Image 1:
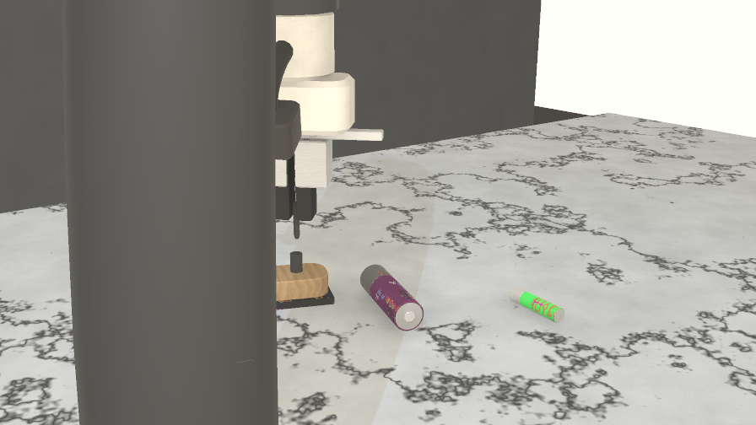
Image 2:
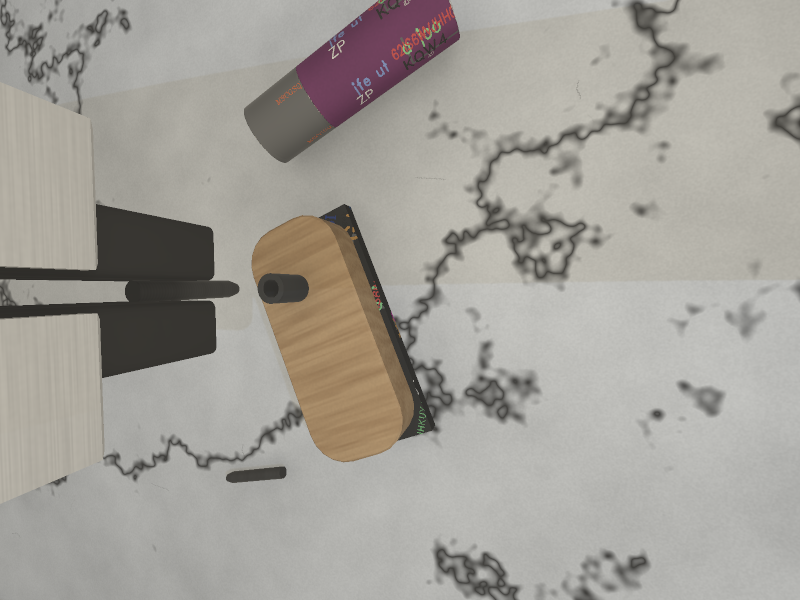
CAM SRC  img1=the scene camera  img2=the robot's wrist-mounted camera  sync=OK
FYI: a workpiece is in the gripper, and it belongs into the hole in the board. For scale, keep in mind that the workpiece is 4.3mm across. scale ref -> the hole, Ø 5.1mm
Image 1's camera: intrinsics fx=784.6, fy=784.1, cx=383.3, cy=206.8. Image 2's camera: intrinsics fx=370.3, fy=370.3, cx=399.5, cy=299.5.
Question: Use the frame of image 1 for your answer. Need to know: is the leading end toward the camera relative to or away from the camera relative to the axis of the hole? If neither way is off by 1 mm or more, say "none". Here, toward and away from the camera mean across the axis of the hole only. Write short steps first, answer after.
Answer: Image 1: leading end at [296, 238], hole at [296, 253]
Image 2: leading end at [235, 288], hole at [270, 288]
Let g be the gap along the axis, d the offset away from image 1's camera, and s the offset to the right in image 1
s ≈ 0.8 mm
In image 1 it looks 10.5 mm out along the axis: 0.94 g + 0.34 d = 10.5
In image 2 it looks 8.7 mm out along the axis: 0.59 g + 0.78 d + 0.18 s = 8.7
Solving: g = 9.9 mm, d = 3.5 mm
So: Away

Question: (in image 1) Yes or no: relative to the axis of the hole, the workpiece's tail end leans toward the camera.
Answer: No

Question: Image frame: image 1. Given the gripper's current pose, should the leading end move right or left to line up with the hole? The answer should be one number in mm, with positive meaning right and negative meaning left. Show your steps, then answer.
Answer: Leading end at [296, 238], hole at [296, 253]
Gap along the axis ≈ 10.0 mm
Pushed straight in, it lands at [297, 251]
Its miss has a component of 1.1 px right
Scale that way ≈ 1.42 px/mm
Offset = 1.1 / 1.42 = 0.8 mm
So: -0.8
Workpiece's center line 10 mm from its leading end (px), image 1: [296, 224]
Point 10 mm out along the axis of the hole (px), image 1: [295, 239]
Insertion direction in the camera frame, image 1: [-0.01, 0.96, 0.29]
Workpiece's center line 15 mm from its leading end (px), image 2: [184, 290]
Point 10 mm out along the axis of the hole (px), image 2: [246, 288]
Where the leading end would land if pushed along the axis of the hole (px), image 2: [260, 288]
